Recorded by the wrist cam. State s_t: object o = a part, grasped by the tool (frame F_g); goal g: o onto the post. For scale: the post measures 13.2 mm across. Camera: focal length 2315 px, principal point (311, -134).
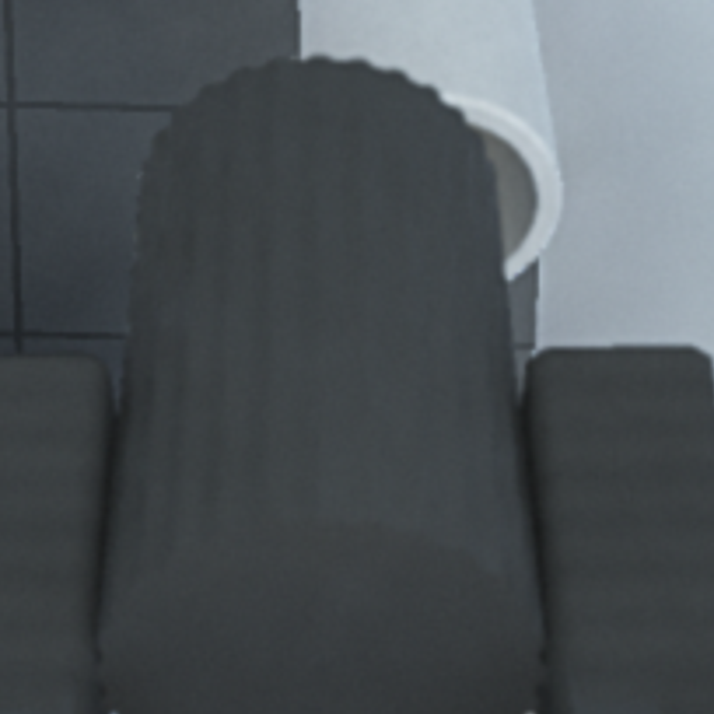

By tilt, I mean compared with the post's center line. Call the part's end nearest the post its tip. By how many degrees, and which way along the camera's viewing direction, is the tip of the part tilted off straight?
3° toward the camera
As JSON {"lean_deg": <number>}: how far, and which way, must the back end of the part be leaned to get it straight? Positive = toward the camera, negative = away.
{"lean_deg": 3}
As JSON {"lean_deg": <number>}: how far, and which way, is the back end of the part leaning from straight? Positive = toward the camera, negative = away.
{"lean_deg": -3}
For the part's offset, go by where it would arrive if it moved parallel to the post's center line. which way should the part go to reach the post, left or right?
right
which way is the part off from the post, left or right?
left
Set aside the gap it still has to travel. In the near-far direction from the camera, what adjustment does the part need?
Move it farther from the camera.
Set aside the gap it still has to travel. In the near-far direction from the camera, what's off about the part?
It's too near the camera.
